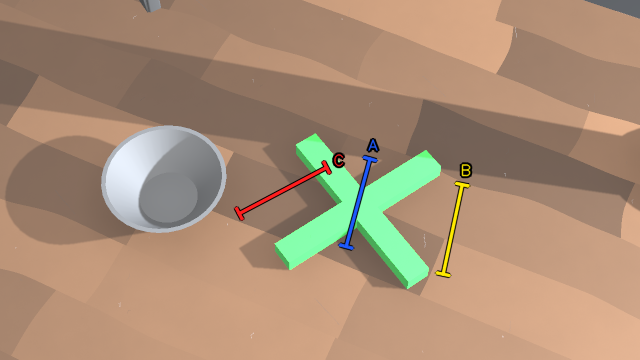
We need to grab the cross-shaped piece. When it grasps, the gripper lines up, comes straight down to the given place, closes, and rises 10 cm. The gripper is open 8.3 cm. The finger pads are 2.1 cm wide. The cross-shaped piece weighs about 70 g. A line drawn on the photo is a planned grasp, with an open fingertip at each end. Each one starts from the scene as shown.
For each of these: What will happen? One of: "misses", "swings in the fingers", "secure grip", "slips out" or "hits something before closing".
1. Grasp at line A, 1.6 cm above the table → misses
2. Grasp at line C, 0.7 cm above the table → hits something before closing
